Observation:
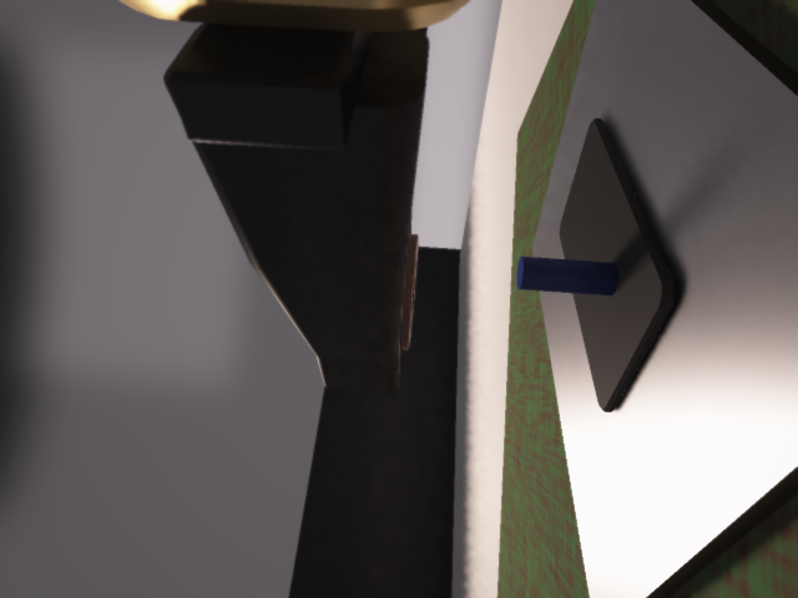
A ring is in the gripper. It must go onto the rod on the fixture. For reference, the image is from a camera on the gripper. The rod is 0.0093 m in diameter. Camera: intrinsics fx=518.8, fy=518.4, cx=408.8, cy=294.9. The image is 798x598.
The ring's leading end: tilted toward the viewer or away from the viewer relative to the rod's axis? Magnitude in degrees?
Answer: toward, 0.6°

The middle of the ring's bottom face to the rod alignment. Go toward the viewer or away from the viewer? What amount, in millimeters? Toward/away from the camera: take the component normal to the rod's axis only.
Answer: away, 10 mm

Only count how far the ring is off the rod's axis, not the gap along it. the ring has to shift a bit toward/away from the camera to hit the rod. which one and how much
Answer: away, 10 mm

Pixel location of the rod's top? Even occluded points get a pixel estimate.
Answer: (519, 272)

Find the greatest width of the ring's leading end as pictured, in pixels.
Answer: 115 px

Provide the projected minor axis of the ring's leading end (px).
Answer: 3 px

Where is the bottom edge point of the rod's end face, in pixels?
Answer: (518, 289)

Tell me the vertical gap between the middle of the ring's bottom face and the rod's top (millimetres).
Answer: 29 mm

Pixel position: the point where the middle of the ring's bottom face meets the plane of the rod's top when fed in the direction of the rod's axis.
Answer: (524, 299)

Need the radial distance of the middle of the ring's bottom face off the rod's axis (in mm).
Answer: 12 mm
